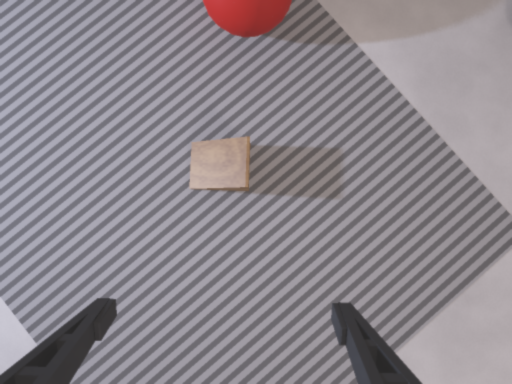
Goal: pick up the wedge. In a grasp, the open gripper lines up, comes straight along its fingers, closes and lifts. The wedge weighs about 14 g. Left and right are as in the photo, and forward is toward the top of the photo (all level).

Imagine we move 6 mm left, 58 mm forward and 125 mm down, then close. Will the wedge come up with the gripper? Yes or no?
No

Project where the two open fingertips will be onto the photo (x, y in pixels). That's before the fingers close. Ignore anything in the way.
[174, 182] and [285, 185]

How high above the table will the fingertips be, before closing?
34 mm

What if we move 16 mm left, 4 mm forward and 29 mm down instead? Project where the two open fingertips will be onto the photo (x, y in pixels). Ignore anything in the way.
[102, 283] and [279, 287]

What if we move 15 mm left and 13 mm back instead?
[70, 346] and [286, 350]
